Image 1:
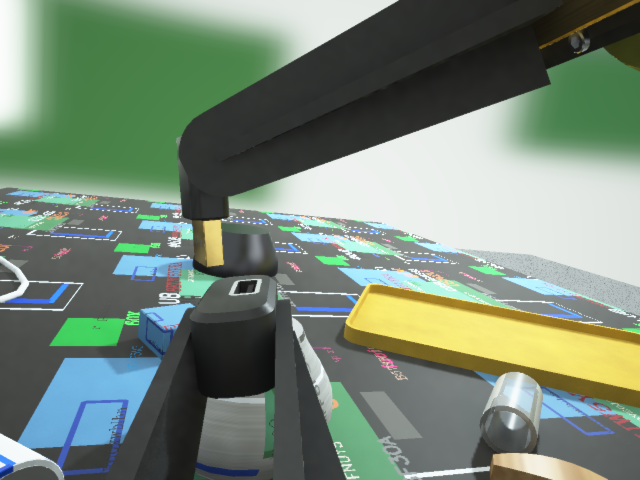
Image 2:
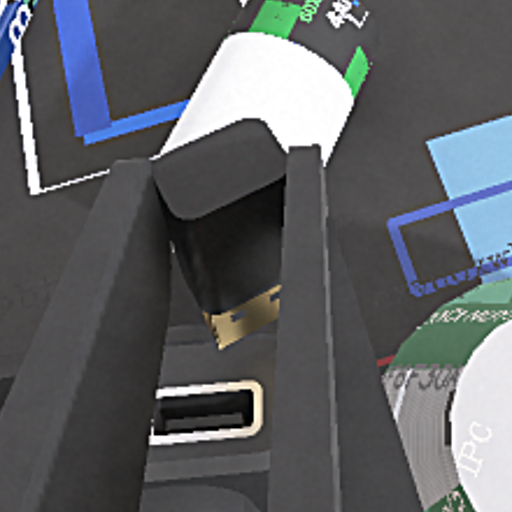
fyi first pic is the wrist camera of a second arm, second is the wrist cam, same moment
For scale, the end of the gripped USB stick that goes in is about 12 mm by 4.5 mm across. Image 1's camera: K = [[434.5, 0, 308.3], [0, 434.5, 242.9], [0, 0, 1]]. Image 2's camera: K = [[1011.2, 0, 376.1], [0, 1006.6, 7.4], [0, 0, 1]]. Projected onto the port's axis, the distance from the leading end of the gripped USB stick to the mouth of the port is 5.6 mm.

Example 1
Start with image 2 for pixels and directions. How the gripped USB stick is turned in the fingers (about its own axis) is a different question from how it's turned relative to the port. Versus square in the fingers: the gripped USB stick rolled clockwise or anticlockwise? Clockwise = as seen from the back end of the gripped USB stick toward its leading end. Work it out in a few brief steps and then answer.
Across its leading end, its midline runs from [212, 335] to [296, 292]
Square in the fingers, that would run from [209, 317] to [301, 309]
So it's rolled about 26° anticlockwise
=> Anticlockwise
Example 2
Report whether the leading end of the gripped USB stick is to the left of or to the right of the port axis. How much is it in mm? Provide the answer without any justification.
9.4 mm right
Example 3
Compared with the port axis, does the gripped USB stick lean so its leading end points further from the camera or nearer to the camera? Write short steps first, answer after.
Leading end at [255, 313]
30 mm back along its center line: [224, 179]
If it were straight, that would be at [224, 170]
The difference has a component of 8.7 px nearer to the camera
At about 7.09 px/mm, that's 8.7 / 7.09 = 1.2 mm
Its back end leans asin(1.2 / 30) = 2° that way, so its leading end points further from the camera
=> Further
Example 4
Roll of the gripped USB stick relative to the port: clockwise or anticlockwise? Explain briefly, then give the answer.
Across its leading end, its midline runs from [212, 335] to [296, 292]
Matched to the port, that would run from [209, 317] to [301, 309]
So it's rolled about 26° anticlockwise
=> Anticlockwise
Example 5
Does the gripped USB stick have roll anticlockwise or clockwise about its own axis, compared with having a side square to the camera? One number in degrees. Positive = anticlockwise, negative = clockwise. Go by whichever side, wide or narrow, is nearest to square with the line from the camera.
14
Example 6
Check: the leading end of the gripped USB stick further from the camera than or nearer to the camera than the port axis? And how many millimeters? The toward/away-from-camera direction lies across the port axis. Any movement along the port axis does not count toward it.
7.8 mm further
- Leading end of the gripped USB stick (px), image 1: [208, 262]
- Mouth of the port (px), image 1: [246, 286]
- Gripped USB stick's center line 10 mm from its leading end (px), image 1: [206, 225]
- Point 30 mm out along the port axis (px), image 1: [233, 166]
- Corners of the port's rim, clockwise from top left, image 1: [238, 281], [257, 279], [254, 292], [232, 294]
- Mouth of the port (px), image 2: [203, 412]
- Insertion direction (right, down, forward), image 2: [0.03, 0.73, 0.68]
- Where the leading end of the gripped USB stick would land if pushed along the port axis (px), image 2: [259, 335]
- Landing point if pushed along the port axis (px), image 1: [211, 283]
